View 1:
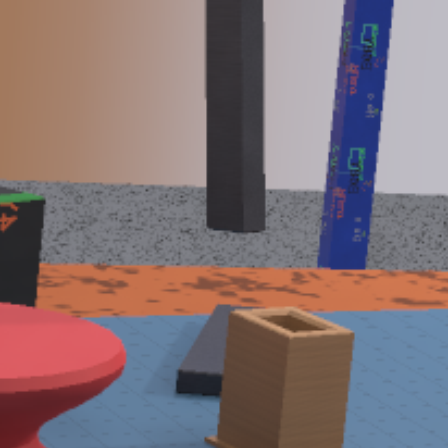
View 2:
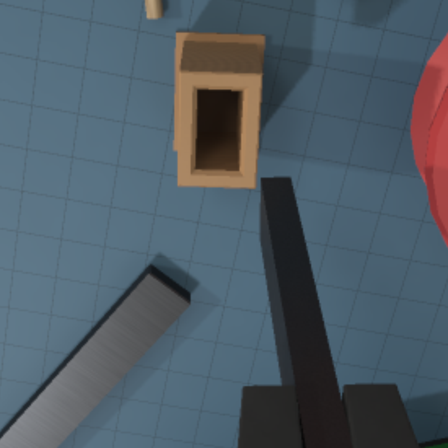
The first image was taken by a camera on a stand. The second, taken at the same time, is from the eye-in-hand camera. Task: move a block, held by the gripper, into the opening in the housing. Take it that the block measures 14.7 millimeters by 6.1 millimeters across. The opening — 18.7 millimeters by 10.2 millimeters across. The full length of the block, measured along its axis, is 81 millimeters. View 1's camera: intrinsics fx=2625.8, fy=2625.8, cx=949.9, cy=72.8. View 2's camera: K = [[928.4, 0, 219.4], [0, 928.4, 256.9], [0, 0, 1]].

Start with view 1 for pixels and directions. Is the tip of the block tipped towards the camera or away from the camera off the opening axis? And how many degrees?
towards, 5 degrees
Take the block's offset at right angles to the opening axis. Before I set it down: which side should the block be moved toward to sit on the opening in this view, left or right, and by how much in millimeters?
Right, 15.0 millimeters
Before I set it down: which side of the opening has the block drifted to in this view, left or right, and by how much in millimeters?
Left, 15.0 millimeters
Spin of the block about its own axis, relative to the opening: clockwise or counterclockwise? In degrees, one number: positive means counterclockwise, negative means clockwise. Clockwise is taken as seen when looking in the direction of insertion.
3
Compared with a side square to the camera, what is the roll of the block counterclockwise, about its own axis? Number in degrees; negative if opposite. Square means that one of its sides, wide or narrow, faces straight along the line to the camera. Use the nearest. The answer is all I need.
35
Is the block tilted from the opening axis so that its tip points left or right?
right
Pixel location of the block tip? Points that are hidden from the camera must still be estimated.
x=236, y=230
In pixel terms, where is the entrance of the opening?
x=291, y=320
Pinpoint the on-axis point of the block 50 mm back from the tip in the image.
x=234, y=21
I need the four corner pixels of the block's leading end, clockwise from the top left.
x=210, y=229, x=228, y=227, x=262, y=231, x=243, y=233
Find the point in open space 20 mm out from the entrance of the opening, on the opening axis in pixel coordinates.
x=300, y=239
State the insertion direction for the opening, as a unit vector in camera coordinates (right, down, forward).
[-0.13, 0.99, 0.11]
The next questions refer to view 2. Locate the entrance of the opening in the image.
x=218, y=132
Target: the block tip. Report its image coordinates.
x=274, y=207
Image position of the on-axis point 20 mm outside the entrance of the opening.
x=219, y=161
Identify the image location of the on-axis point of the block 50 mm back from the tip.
x=303, y=359
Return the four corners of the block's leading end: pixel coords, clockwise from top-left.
x=262, y=178, x=288, y=177, x=286, y=235, x=262, y=236
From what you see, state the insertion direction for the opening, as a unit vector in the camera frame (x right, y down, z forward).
[-0.01, -0.42, 0.91]
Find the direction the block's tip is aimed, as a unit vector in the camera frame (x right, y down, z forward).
[-0.04, -0.53, 0.84]
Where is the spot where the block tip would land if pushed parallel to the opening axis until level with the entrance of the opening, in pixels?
x=269, y=173
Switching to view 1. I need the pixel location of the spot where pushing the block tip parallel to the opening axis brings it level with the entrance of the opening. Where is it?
x=227, y=314
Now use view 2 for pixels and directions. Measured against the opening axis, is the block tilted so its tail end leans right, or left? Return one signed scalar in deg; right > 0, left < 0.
1
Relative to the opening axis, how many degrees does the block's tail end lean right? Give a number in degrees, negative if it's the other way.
1
